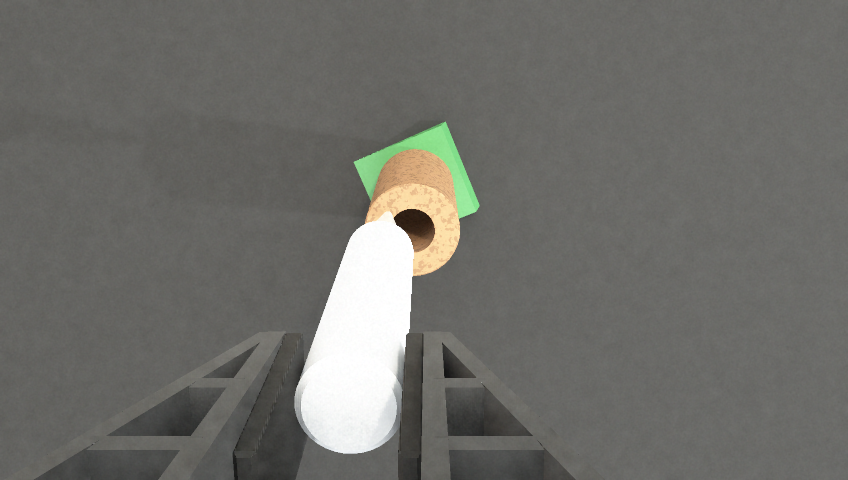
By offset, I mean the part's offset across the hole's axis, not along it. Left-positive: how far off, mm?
6.2 mm

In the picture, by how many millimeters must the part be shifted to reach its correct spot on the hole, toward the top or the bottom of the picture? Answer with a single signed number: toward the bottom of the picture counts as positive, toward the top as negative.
+4.5 mm

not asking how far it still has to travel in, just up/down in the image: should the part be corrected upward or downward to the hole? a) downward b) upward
a
